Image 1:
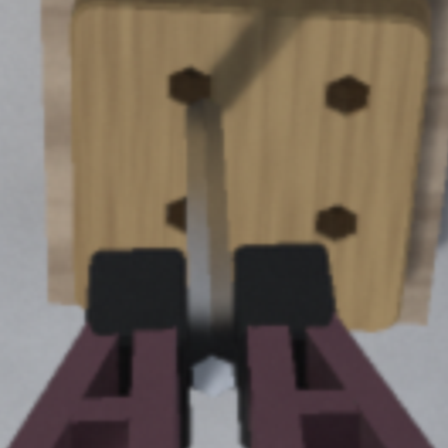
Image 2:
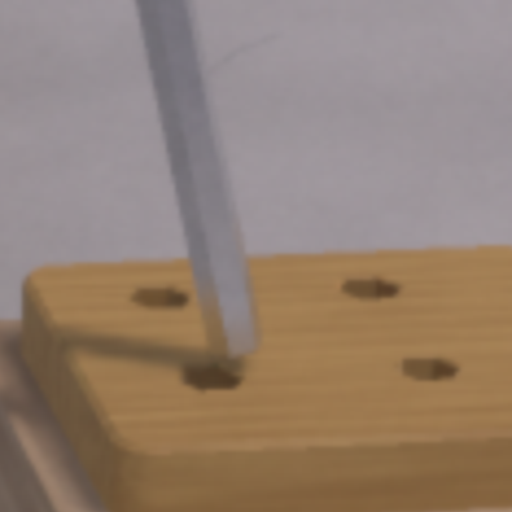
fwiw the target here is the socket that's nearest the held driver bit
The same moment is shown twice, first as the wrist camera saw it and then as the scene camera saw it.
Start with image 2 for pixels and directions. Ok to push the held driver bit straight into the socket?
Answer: Not yet. Swing the held driver bit's rear end 14° to the right, pivoting on its tip. Twist it 4° clockwise, as seen from its rear end. Shift the held driver bit 1.9 mm to the left and 2.1 mm toward the viewer. Then push it straight in.
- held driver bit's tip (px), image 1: (203, 116)
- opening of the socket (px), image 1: (190, 87)
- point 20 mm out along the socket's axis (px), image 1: (177, 213)
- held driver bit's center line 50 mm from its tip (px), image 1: (212, 363)
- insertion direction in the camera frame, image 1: [0.06, -0.63, 0.77]
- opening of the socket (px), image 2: (209, 377)
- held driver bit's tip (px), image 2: (237, 349)
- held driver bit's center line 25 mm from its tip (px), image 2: (171, 33)
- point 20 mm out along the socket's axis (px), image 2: (224, 121)
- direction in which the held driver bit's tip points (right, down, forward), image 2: [0.23, 0.91, 0.34]
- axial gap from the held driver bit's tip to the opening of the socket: 1.5 mm
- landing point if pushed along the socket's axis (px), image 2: (236, 367)
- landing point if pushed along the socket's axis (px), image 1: (204, 107)
